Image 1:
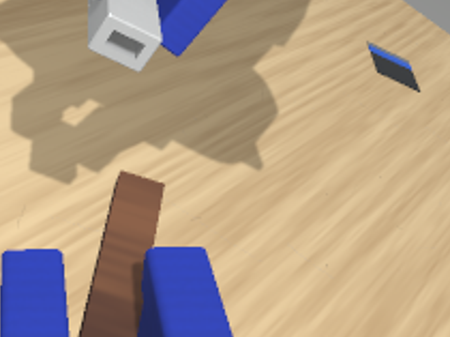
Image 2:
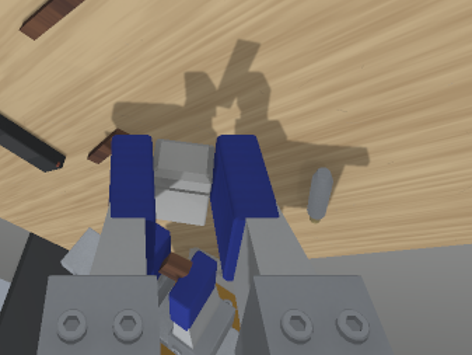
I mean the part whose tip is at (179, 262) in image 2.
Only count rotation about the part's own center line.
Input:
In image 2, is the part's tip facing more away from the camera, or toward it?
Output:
Toward
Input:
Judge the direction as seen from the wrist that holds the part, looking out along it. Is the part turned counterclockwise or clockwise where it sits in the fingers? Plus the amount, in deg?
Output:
Clockwise, 9.3 degrees
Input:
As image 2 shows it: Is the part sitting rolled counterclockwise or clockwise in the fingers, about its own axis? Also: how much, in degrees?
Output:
Counterclockwise, 9.3 degrees
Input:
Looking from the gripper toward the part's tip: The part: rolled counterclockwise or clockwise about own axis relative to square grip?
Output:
Clockwise
